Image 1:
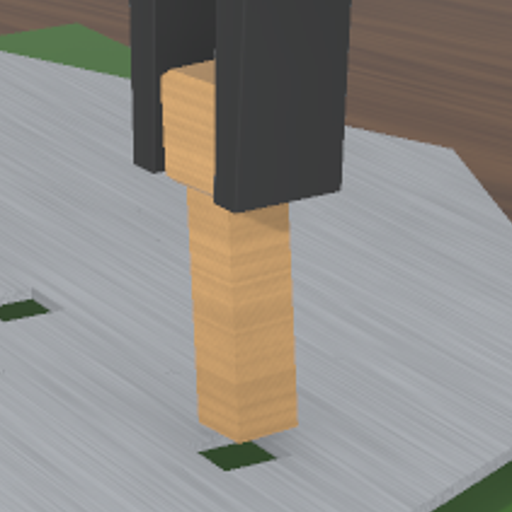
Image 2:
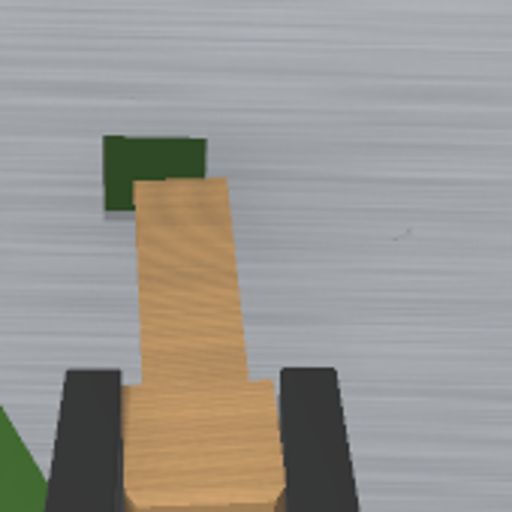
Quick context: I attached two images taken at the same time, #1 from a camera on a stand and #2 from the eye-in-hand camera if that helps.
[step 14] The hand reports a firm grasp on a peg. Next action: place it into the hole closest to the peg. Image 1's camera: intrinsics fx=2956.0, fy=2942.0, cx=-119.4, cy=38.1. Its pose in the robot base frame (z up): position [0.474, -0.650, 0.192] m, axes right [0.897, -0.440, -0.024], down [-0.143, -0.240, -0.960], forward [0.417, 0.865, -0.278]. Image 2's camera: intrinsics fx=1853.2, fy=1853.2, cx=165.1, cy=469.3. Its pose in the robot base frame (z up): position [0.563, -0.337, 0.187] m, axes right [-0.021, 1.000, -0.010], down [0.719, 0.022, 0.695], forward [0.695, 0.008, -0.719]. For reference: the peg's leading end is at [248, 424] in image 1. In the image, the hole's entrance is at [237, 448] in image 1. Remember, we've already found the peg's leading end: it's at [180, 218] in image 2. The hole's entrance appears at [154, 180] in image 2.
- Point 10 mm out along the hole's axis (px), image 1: [238, 381]
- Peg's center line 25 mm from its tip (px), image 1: [240, 252]
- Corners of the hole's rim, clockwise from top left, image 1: [182, 442], [249, 426], [293, 455], [225, 471]
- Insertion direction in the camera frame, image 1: [0.02, 0.96, 0.28]
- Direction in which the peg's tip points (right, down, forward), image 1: [0.07, 0.96, 0.25]
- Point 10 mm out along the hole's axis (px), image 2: [153, 237]
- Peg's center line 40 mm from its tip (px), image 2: [199, 469]
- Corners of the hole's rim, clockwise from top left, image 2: [103, 135], [207, 138], [203, 223], [103, 220]
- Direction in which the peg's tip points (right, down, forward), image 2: [-0.04, -0.67, 0.74]
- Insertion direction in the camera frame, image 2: [0.01, -0.69, 0.72]
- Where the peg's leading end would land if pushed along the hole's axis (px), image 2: [181, 208]
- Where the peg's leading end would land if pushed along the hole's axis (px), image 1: [247, 436]
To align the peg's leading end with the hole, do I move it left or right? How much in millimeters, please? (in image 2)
Left, 2.9 mm
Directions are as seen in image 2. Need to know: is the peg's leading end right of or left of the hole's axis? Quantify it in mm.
Right, 2.9 mm
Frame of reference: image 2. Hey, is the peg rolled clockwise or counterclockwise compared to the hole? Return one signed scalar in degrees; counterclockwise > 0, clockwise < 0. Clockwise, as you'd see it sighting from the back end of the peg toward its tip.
2
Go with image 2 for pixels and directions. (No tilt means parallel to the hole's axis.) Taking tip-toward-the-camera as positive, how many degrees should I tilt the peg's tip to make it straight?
2 degrees
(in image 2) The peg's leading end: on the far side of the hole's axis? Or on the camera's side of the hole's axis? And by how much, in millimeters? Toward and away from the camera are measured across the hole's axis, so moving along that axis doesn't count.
Far side, 3.6 mm
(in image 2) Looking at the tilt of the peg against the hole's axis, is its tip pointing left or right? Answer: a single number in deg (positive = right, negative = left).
-3
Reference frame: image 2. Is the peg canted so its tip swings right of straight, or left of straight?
Left
